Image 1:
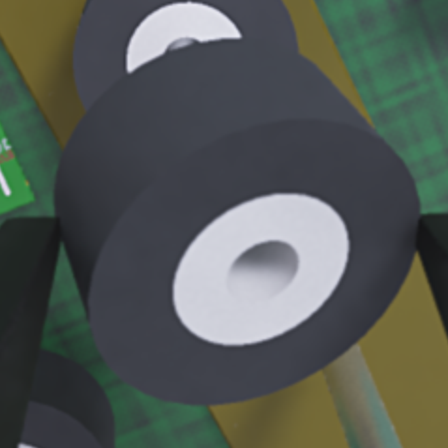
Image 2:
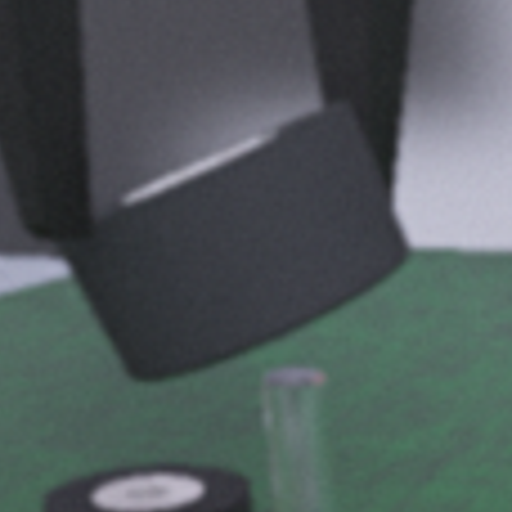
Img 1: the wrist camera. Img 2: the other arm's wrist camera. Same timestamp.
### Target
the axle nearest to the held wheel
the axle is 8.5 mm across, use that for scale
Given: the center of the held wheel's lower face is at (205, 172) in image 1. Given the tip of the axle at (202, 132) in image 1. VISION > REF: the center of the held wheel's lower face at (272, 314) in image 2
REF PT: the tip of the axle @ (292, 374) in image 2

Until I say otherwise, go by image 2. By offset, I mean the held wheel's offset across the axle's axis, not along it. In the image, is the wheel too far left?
Yes

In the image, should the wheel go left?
No

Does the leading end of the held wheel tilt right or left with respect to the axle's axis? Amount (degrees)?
right, 22°

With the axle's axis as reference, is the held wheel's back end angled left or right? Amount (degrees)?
left, 22°

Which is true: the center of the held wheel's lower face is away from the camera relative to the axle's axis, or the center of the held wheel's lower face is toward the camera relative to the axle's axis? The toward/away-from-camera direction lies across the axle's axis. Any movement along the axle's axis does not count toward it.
away

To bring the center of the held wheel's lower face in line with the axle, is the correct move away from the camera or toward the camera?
toward
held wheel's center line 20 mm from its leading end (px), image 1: (262, 270)
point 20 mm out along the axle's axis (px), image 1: (213, 184)
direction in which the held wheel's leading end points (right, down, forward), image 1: [-0.32, -0.44, 0.84]
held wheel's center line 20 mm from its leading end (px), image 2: (200, 169)
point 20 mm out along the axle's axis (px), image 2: (279, 221)
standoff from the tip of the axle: 8 mm
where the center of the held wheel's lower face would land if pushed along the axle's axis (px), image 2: (278, 370)
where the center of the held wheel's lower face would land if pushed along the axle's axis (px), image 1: (201, 153)
